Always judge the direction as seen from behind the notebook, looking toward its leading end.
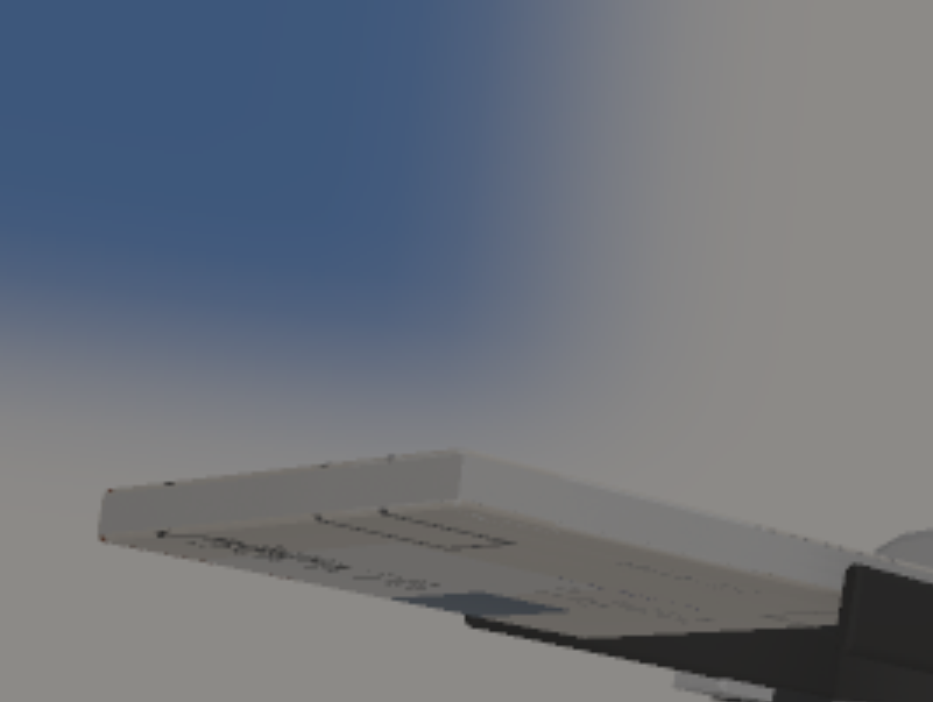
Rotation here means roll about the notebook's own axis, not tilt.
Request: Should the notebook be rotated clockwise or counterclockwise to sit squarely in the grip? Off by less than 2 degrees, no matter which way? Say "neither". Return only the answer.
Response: counterclockwise

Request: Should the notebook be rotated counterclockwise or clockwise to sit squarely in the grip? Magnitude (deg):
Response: counterclockwise, 5 degrees

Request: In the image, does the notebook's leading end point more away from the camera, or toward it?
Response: toward
